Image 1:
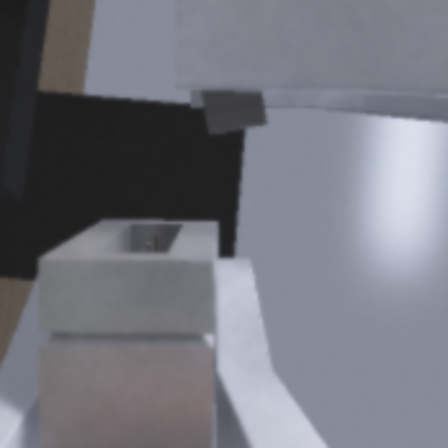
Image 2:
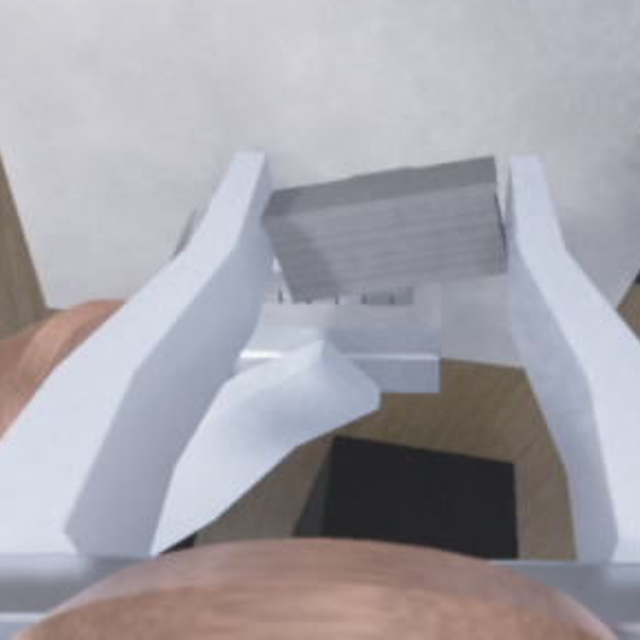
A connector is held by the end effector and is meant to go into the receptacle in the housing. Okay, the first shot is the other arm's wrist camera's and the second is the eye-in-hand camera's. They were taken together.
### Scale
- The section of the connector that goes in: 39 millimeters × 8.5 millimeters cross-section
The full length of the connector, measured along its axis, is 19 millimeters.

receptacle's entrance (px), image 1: (146, 236)
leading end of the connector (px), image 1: (234, 108)
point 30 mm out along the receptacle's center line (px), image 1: (146, 27)
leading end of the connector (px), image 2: (401, 274)
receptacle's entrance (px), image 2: (321, 287)
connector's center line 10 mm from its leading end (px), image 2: (389, 229)
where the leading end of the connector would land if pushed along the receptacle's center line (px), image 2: (404, 340)
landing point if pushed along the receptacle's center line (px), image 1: (233, 225)
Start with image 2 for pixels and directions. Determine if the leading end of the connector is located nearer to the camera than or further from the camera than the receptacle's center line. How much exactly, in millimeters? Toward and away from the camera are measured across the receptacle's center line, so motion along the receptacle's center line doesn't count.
16 mm nearer
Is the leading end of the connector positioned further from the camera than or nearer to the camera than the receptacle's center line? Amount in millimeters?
16 mm nearer
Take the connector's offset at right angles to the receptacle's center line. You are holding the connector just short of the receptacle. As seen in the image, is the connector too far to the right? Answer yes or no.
Yes
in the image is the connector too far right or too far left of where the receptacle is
too far right
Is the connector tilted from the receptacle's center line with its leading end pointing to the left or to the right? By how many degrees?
10 degrees right
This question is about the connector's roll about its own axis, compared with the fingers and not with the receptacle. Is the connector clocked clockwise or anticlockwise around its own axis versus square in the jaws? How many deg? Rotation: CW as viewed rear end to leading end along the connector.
1 degree clockwise
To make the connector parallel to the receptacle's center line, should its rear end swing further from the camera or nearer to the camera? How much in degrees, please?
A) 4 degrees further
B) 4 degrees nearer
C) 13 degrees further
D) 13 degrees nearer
D
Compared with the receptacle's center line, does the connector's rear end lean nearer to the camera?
no
